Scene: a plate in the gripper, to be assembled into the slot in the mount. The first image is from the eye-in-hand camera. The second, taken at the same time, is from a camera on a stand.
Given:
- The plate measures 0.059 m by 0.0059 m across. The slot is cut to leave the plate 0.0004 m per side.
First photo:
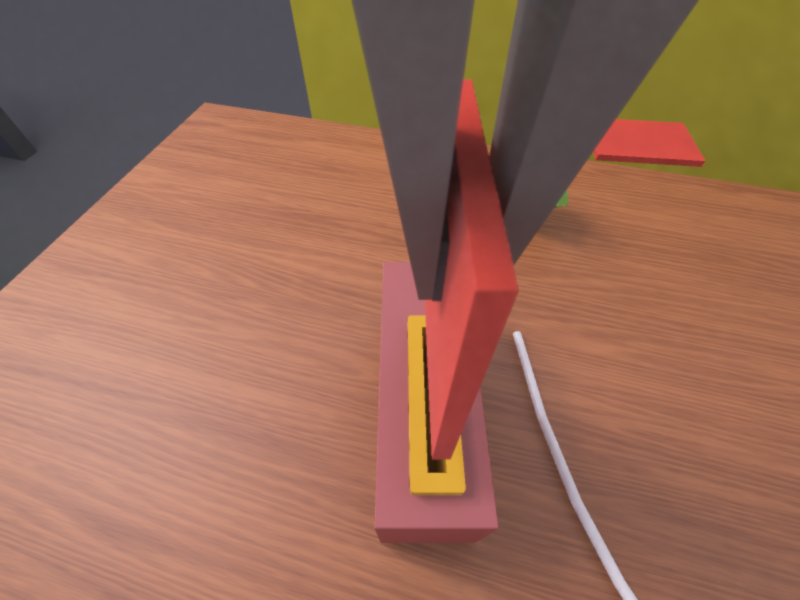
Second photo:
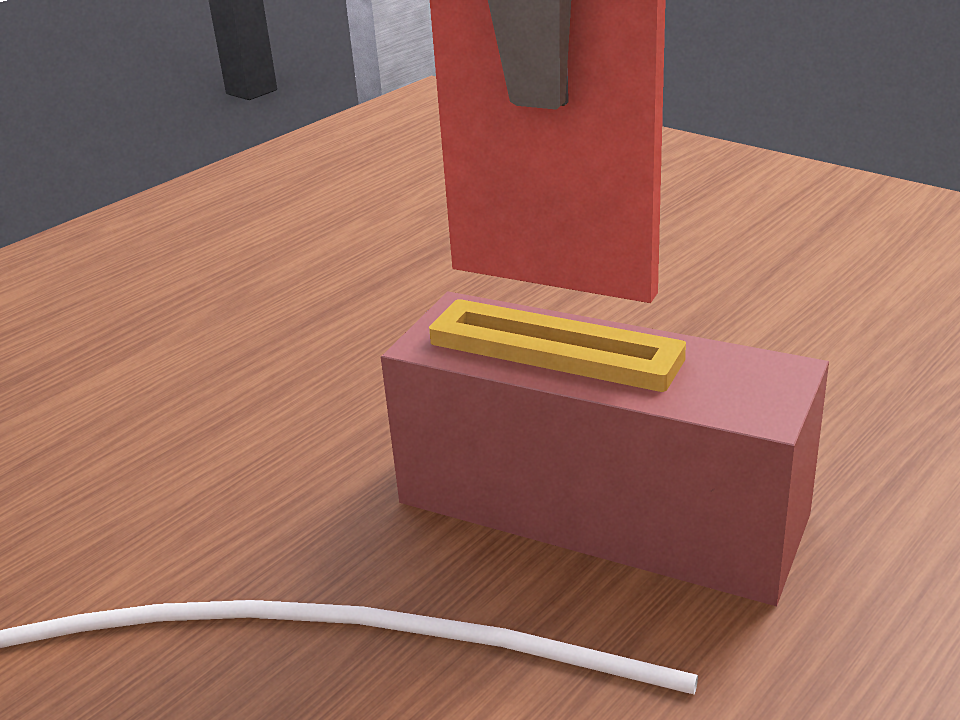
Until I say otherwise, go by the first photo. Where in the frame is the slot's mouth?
[432, 391]
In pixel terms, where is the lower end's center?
[436, 373]
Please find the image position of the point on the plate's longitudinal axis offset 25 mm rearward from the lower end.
[442, 338]
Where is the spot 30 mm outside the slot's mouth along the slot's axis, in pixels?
[438, 356]
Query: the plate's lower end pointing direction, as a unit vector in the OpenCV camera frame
[0.00, 0.59, 0.81]
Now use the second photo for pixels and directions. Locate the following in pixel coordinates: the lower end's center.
[551, 281]
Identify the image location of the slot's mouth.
[554, 334]
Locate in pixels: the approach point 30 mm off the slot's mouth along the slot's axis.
[551, 239]
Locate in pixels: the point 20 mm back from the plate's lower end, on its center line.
[549, 214]
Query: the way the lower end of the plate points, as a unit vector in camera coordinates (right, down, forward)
[0.06, 0.85, 0.53]
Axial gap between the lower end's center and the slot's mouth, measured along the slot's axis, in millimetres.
17.2 mm
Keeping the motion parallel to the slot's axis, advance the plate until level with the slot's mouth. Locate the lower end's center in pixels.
[553, 334]
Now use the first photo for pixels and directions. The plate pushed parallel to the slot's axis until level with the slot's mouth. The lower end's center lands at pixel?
[432, 392]
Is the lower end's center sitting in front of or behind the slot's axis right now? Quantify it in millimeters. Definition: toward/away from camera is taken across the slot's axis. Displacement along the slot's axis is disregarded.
in front, 0.2 mm
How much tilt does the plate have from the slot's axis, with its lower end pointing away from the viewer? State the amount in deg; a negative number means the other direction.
0
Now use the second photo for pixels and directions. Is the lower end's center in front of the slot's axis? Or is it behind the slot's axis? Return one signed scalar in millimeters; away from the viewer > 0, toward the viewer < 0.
0.1
